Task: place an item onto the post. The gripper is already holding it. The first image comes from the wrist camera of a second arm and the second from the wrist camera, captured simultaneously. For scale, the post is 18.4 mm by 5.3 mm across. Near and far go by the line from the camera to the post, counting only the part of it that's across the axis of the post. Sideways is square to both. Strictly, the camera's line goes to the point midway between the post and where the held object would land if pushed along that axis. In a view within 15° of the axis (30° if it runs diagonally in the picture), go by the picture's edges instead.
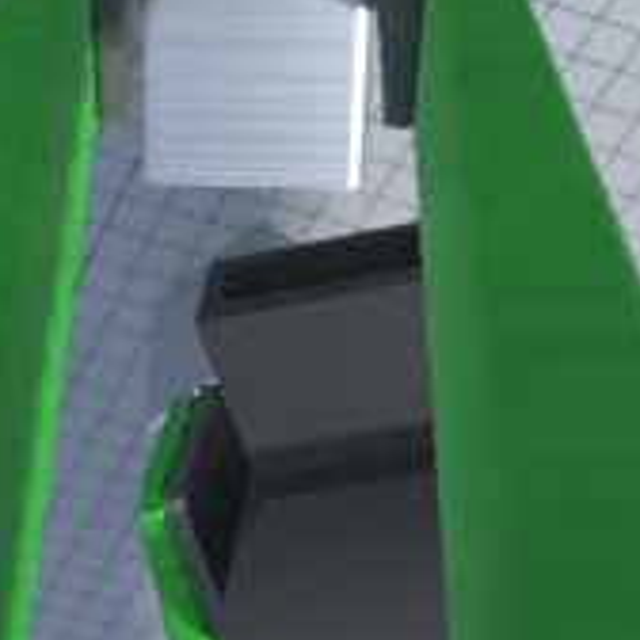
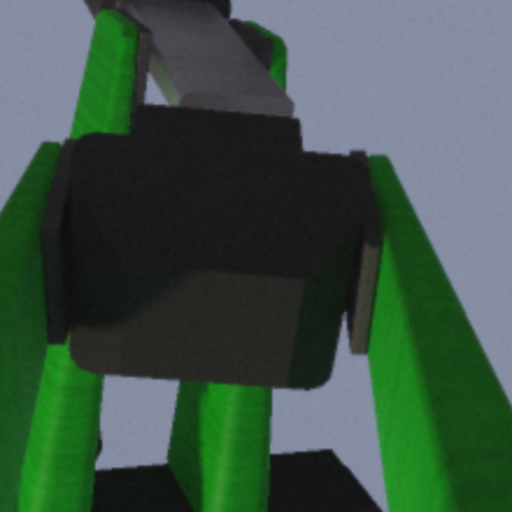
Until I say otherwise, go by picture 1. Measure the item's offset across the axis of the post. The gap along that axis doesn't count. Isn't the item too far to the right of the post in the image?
Yes
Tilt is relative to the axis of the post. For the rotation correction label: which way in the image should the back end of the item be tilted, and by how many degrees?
Left, 18.7°
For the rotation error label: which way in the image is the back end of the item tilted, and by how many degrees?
Right, 18.7°
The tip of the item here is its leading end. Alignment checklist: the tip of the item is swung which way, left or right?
left
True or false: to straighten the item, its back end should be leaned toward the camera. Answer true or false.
false
